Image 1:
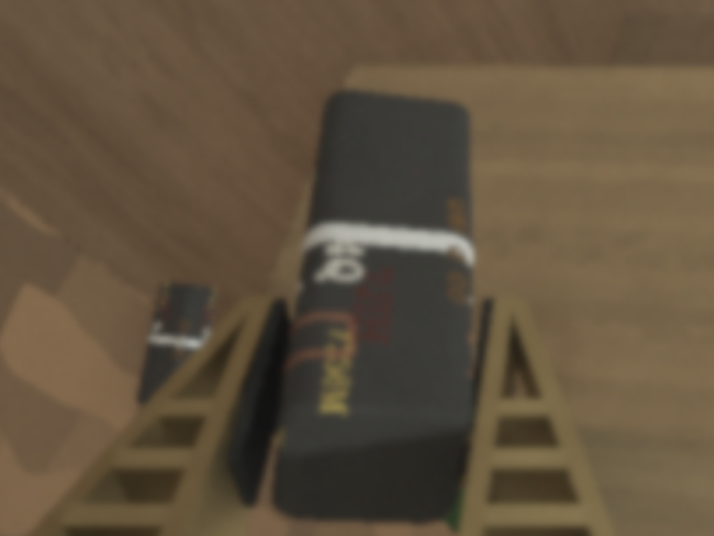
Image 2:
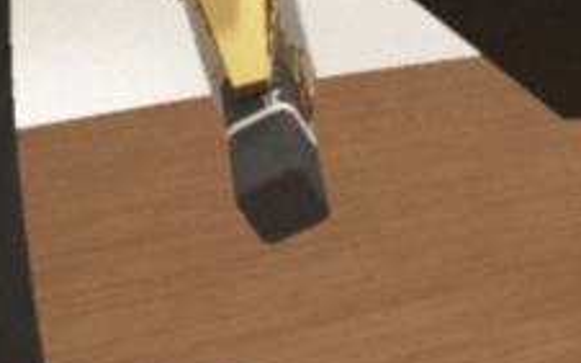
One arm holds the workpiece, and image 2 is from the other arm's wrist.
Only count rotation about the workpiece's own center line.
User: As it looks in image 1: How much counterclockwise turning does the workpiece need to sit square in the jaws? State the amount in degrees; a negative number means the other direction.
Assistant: 14
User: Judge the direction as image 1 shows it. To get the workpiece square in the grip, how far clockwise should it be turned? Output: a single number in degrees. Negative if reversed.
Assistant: -14
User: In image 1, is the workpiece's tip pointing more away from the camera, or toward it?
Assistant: away
